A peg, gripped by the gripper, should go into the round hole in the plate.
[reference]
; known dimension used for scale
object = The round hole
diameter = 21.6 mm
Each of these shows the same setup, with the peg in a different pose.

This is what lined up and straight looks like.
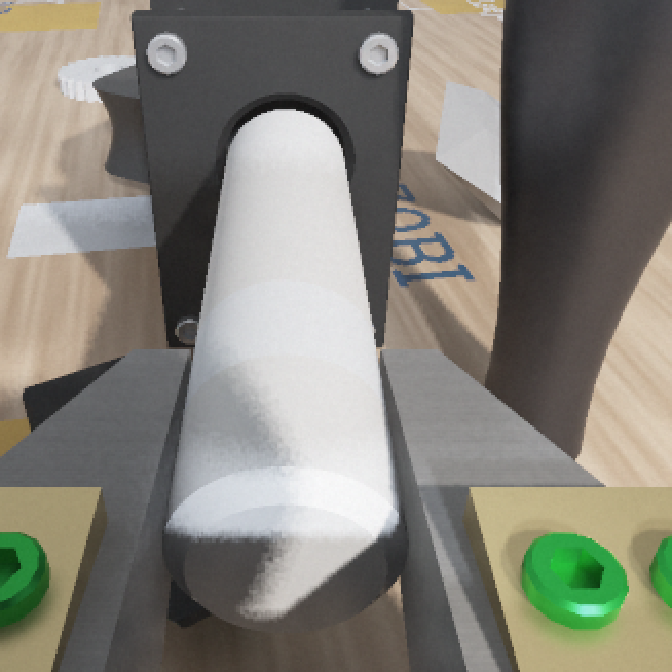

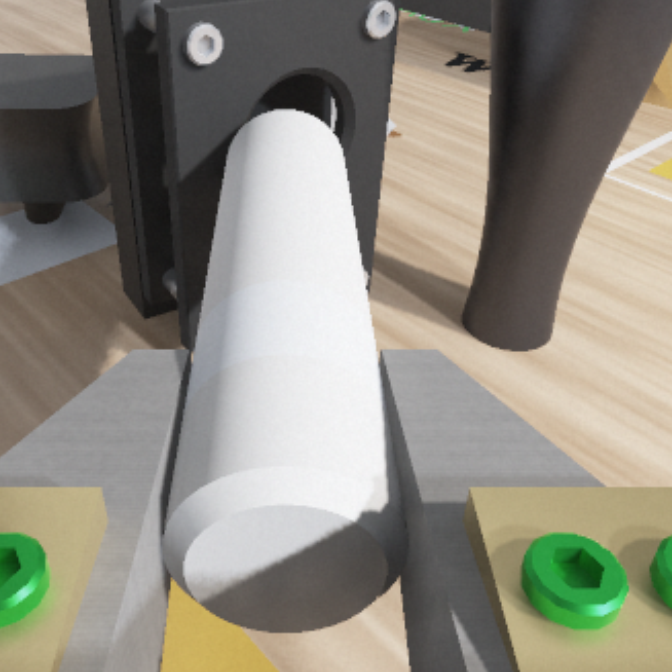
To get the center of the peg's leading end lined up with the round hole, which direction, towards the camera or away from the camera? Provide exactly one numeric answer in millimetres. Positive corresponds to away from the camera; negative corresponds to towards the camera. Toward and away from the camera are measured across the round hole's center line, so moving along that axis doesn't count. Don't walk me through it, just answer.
3.1
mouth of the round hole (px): (300, 136)
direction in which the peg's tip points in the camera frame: [0.00, -0.57, 0.82]

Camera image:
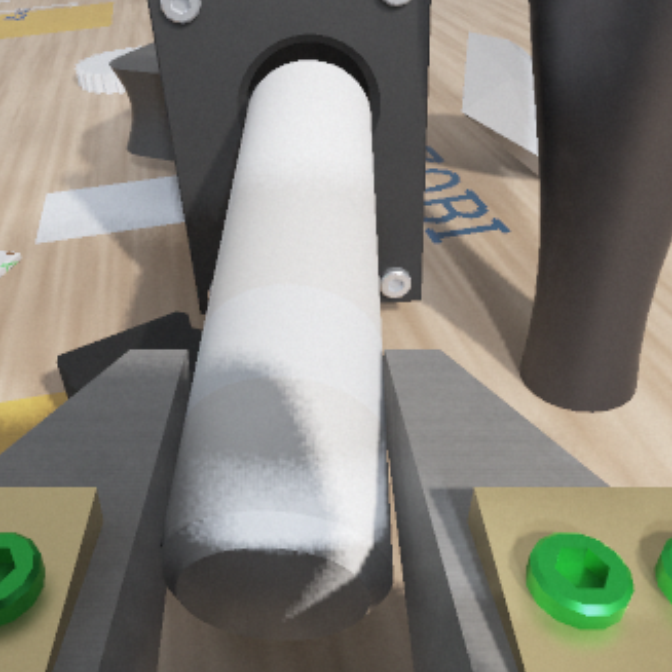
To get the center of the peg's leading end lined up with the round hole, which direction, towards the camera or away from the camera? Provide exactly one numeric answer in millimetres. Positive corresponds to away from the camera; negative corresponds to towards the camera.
0.0
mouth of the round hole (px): (308, 109)
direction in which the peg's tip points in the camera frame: [0.06, -0.68, 0.73]

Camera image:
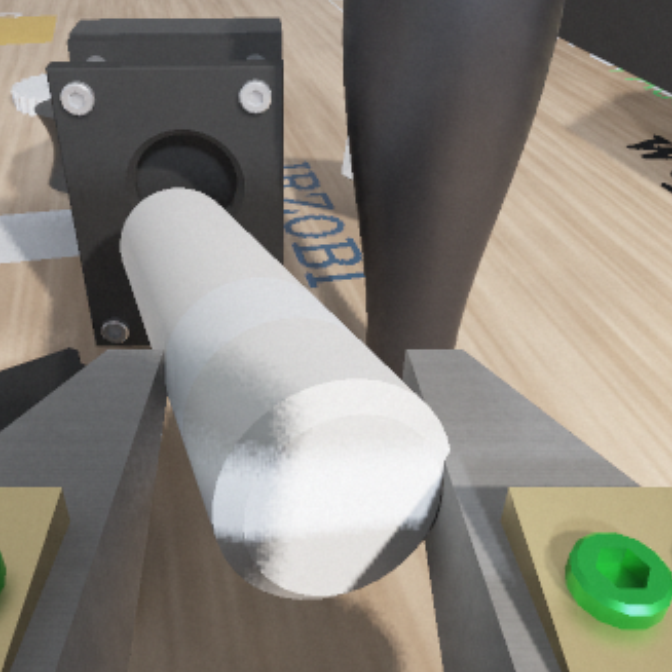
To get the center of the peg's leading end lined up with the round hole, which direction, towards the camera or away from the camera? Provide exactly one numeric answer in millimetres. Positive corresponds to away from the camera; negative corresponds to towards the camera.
-0.1
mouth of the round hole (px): (185, 186)
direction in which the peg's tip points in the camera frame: [-0.29, -0.34, 0.90]

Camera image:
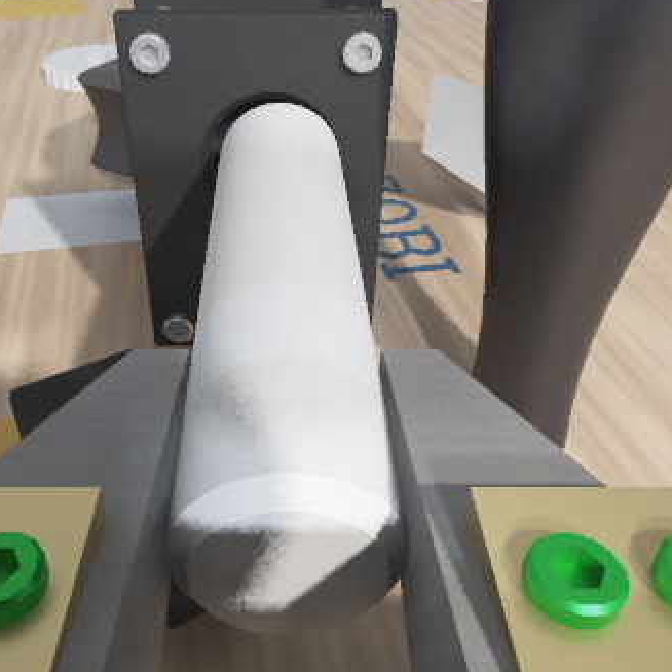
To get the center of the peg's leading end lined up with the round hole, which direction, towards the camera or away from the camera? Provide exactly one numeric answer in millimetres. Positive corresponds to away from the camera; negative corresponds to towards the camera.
1.0
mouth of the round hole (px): (270, 161)
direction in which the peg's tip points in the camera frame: [-0.01, -0.58, 0.81]
